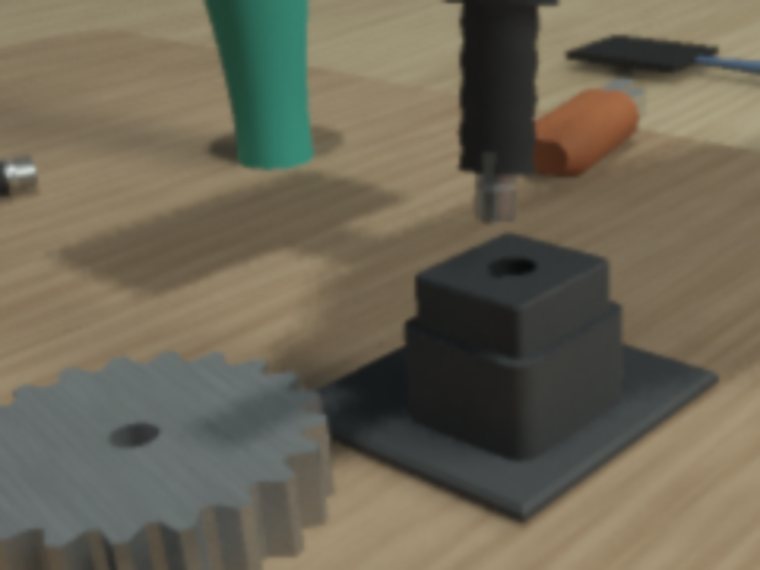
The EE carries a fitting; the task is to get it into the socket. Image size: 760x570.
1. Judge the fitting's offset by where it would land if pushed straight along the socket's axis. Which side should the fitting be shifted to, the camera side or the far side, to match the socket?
The camera side, 4.1 mm.
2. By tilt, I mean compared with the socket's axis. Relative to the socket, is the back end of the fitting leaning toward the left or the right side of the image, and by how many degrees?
Toward the right side, 3 degrees
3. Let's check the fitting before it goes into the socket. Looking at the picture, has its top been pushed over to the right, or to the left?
Right
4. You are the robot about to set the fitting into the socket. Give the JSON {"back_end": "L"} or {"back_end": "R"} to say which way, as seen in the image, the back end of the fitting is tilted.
{"back_end": "R"}
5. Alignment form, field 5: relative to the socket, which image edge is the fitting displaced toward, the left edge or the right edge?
Left edge
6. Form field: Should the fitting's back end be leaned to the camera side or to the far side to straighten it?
The back end should be leaned 9° to the camera side.
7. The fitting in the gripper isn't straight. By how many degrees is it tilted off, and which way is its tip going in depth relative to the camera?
9°, tip toward the camera
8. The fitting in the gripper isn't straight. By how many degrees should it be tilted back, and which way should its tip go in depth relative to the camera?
9°, tip away from the camera
